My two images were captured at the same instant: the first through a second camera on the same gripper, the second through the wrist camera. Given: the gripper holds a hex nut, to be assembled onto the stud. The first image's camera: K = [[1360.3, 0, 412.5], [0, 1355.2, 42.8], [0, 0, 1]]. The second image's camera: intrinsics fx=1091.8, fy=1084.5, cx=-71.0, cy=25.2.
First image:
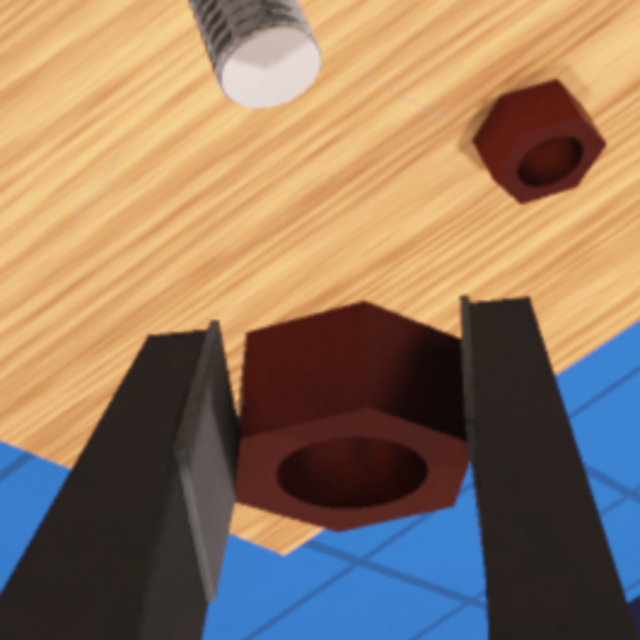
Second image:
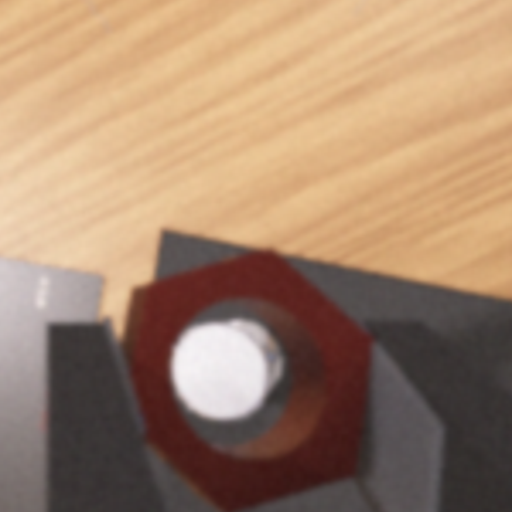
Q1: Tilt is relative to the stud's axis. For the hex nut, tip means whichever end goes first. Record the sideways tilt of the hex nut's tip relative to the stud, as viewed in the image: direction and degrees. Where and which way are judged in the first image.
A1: Right, 17.3°
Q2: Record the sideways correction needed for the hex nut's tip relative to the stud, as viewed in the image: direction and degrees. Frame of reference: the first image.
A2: Left, 17.3°
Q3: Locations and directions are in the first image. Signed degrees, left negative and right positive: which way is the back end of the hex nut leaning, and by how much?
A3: -17.3°
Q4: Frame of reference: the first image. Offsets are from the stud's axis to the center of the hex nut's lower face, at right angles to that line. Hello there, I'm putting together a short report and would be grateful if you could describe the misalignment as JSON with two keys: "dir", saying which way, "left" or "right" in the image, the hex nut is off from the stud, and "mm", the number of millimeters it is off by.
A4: {"dir": "left", "mm": 3}
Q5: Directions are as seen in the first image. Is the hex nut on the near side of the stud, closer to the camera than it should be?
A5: No
